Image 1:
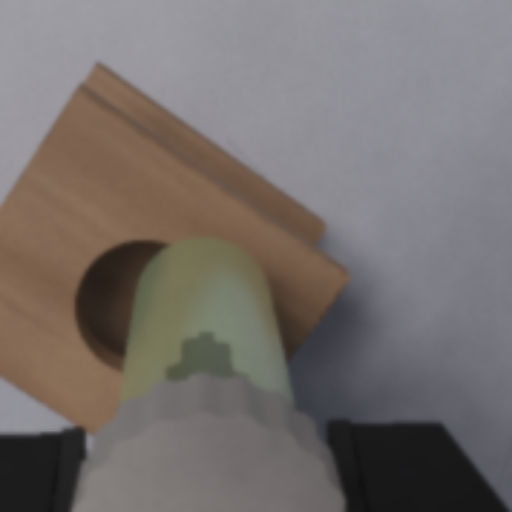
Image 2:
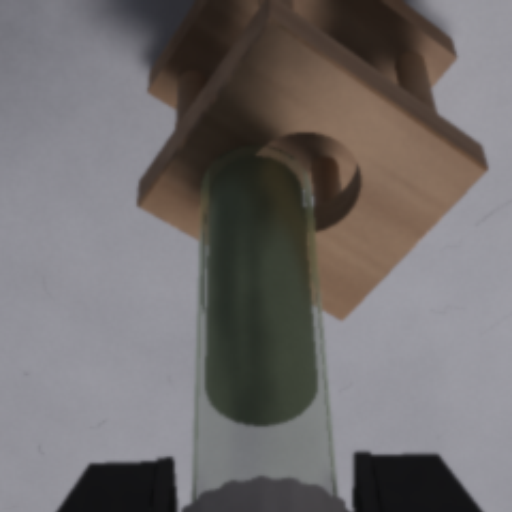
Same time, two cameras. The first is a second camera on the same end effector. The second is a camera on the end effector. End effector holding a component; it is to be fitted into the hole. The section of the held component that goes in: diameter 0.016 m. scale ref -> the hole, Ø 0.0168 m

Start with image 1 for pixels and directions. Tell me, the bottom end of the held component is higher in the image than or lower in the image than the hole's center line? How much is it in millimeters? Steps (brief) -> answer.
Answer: Tip at (202, 302), hole at (145, 309)
Gap along the axis ≈ 0.2 mm
Pushed straight in, it lands at (202, 302)
Its miss has a component of 7.1 px toward the top of the picture
Scale that way ≈ 8.23 px/mm
Offset = 7.1 / 8.23 = 0.9 mm
So: 0.9 mm higher
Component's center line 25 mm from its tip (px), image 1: (204, 359)
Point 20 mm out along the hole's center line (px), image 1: (139, 354)
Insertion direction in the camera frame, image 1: [-0.02, -0.36, 0.93]
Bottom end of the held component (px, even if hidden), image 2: (256, 191)
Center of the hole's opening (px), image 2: (303, 185)
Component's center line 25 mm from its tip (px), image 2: (259, 301)
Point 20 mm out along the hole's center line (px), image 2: (310, 270)
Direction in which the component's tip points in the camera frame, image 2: [-0.03, -0.76, 0.65]
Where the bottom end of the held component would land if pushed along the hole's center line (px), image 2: (256, 190)
